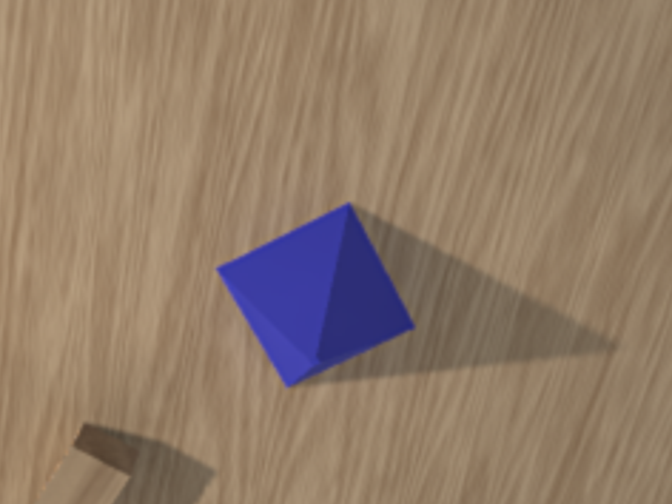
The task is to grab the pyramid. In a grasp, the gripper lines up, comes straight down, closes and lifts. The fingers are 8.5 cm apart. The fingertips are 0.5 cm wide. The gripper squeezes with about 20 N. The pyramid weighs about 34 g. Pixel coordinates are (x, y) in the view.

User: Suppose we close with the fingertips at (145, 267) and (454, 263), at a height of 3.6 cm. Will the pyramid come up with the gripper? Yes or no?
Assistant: No
